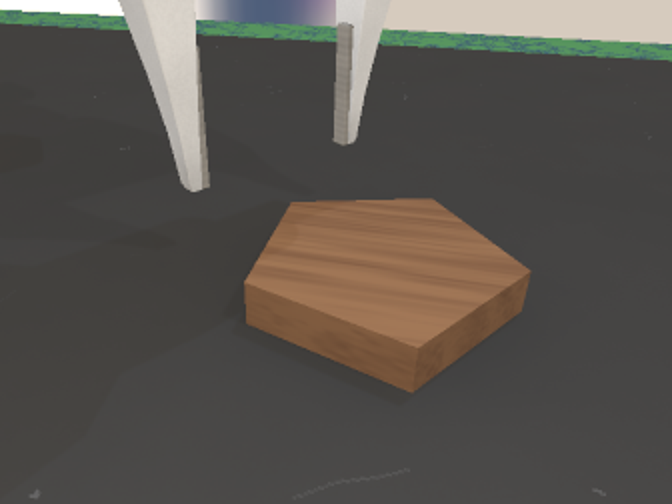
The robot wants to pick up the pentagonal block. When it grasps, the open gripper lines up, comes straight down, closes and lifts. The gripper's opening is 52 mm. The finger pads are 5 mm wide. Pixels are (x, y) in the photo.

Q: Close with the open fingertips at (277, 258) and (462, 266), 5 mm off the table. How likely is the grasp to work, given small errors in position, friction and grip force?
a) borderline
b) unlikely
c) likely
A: b
